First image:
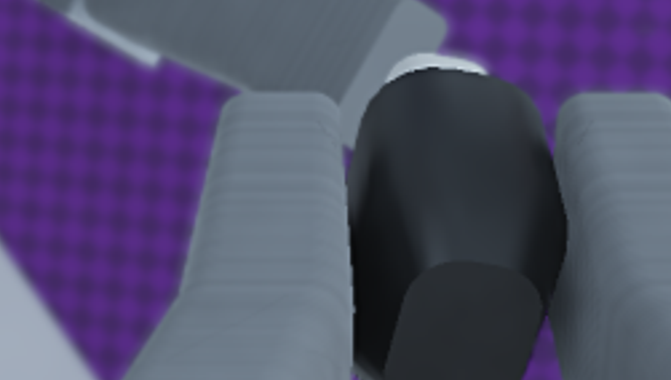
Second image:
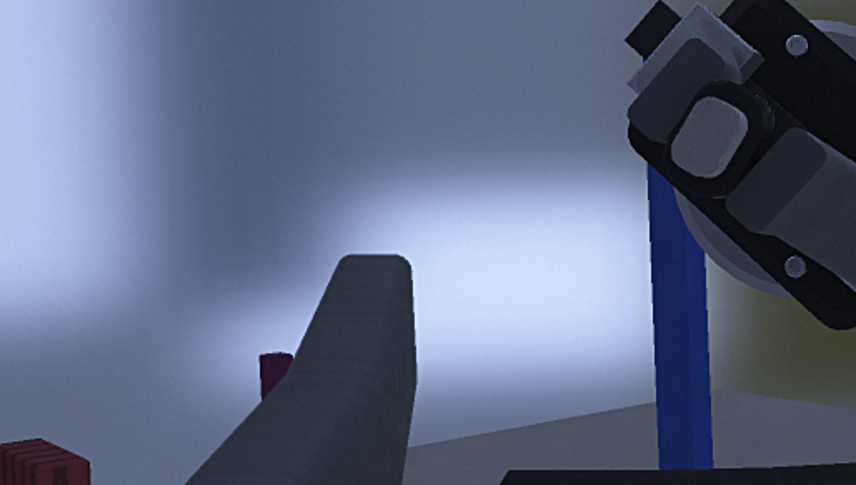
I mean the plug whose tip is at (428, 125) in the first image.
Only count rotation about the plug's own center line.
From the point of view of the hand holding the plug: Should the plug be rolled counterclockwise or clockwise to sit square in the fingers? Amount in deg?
counterclockwise, 11°

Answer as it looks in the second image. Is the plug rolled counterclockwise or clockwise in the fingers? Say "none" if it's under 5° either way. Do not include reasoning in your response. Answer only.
counterclockwise
